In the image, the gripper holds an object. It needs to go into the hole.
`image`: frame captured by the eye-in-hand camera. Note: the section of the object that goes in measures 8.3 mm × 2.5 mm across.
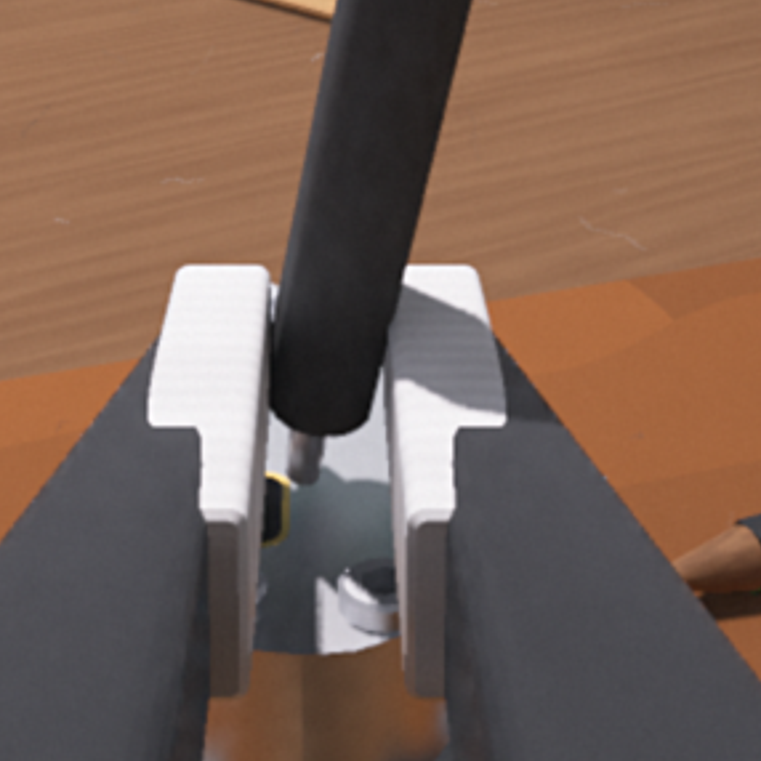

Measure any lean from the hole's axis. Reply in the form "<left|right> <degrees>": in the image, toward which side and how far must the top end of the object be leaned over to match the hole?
left 9

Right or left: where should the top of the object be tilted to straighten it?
left

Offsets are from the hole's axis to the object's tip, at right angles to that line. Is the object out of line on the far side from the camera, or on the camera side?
On the far side from the camera, 3.6 mm.

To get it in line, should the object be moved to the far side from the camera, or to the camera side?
To the camera side, 3.6 mm.

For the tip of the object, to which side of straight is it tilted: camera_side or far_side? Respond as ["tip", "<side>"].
["tip", "far_side"]

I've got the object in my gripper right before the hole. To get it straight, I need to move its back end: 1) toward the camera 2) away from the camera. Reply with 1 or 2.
2

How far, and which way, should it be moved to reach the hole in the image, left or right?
3.2 mm left
